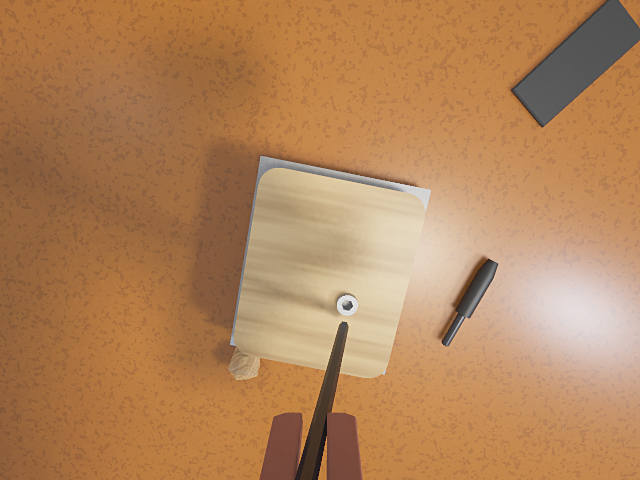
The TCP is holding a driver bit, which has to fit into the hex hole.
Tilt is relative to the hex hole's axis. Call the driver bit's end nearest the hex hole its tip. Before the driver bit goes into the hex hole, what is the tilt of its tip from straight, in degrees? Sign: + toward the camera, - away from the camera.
-5°

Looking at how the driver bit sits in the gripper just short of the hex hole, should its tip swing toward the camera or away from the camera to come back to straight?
Its tip should swing 5° toward the camera.

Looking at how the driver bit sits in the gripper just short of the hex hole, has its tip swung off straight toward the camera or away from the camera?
Its tip has swung 5° away from the camera.

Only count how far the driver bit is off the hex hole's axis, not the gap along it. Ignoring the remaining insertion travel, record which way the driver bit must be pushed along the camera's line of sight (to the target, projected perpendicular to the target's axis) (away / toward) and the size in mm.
Toward, 6 mm

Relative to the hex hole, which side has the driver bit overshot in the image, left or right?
Left

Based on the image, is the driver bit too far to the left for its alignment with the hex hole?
Yes

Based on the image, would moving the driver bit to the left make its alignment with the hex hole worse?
Yes

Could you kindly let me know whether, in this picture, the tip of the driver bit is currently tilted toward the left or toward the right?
The tip is tilted toward the right.

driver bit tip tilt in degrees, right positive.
7
